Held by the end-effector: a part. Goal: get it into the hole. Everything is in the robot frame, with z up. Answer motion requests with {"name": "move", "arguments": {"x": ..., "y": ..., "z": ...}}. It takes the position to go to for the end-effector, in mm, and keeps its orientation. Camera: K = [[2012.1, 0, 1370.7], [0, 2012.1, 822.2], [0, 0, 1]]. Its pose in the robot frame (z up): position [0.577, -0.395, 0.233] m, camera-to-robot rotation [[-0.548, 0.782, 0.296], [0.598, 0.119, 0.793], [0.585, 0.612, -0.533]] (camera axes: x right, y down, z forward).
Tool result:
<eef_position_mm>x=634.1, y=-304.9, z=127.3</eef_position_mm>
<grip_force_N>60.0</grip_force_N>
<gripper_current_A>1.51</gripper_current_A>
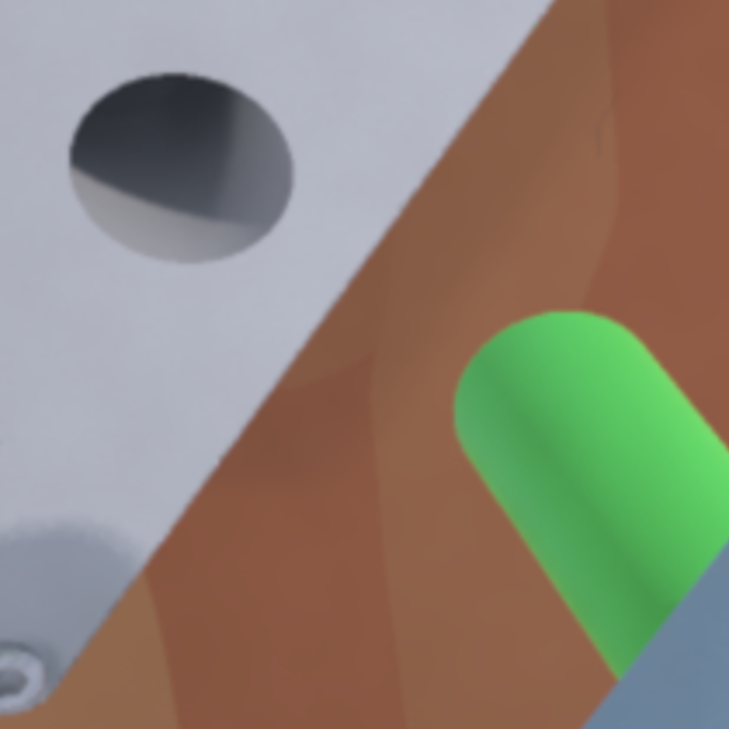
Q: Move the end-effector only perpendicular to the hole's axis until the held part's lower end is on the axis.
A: {"name": "move", "arguments": {"x": 640.0, "y": -321.4, "z": 127.3}}
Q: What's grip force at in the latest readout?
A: 60.0 N
